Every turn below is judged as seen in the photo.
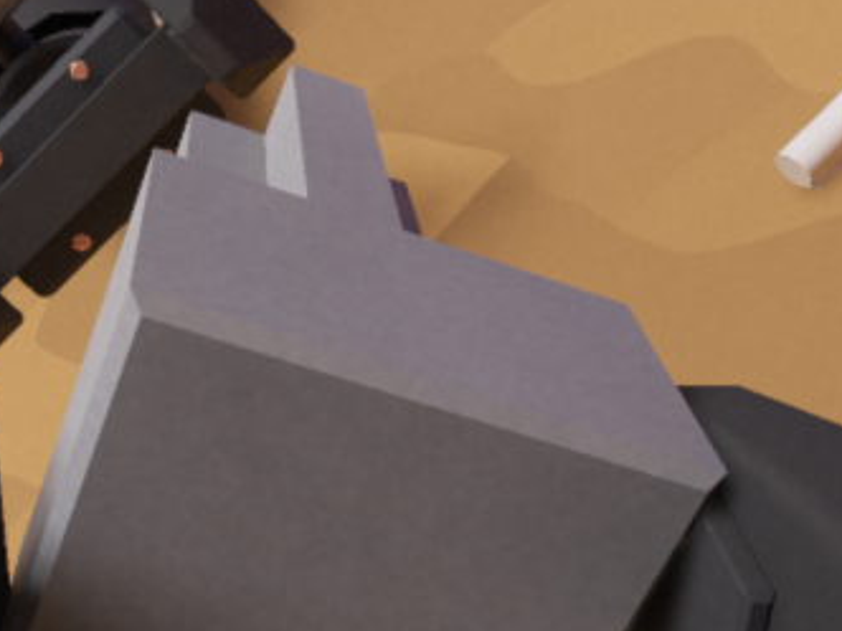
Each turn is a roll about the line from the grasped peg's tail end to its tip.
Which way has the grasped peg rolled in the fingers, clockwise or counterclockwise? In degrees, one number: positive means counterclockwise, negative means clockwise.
-19
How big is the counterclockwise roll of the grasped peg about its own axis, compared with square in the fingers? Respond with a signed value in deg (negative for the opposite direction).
-19
